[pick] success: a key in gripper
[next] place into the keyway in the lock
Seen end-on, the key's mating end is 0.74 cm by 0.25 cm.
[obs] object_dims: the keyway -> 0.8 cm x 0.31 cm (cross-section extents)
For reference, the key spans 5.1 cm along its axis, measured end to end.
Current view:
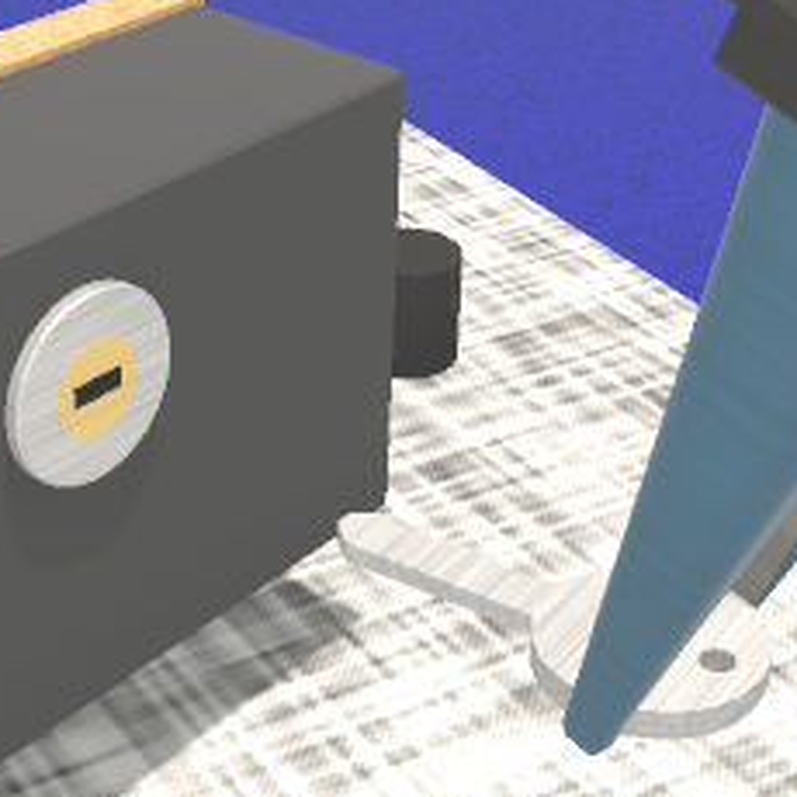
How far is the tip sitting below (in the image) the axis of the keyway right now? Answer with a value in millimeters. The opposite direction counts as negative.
3

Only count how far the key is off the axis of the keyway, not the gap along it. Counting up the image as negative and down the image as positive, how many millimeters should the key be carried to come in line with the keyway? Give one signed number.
-3 mm

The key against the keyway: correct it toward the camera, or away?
toward the camera

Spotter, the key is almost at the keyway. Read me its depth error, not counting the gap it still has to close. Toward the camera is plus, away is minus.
-2 mm

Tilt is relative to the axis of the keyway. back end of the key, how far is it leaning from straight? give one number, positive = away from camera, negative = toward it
+4°

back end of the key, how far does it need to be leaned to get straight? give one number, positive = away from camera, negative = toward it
-4°

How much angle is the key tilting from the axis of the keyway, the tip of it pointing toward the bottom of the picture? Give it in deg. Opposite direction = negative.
3

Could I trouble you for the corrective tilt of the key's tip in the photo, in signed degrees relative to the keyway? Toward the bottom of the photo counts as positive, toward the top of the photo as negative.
-3°
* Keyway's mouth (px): [97, 387]
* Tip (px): [342, 527]
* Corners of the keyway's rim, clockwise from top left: [73, 389], [120, 364], [121, 386], [74, 411]
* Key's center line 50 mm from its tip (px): [748, 686]
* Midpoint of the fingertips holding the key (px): [658, 671]
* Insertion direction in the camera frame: [-0.79, -0.34, 0.51]
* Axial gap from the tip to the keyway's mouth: 39 mm
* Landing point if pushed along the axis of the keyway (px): [98, 411]
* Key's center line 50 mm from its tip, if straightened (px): [727, 710]
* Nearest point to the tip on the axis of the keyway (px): [343, 502]
